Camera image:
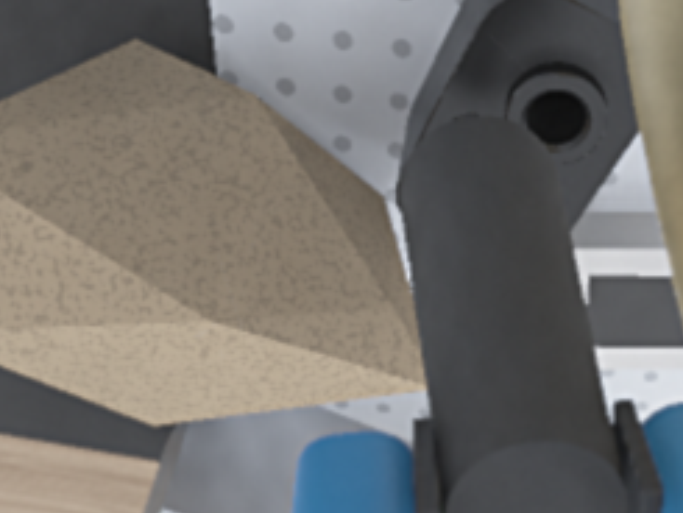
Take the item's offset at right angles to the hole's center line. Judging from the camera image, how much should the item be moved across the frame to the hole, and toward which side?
15.2 mm toward the right

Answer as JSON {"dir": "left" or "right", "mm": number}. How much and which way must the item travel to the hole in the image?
{"dir": "right", "mm": 15.2}

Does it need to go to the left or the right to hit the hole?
right

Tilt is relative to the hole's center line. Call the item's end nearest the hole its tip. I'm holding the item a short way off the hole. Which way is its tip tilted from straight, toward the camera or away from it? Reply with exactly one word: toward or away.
away

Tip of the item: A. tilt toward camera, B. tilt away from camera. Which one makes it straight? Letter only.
A

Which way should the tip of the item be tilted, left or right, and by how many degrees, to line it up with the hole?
Right, 7 degrees

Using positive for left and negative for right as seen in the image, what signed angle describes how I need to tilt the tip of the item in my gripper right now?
-7°

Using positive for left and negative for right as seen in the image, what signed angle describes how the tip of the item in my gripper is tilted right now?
7°
